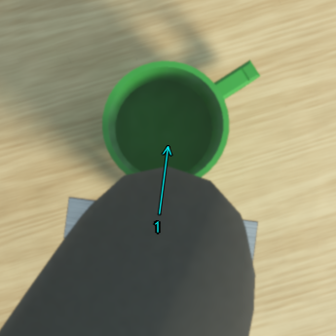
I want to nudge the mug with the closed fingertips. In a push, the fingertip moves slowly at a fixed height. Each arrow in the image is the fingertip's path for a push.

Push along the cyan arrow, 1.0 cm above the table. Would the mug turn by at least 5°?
No
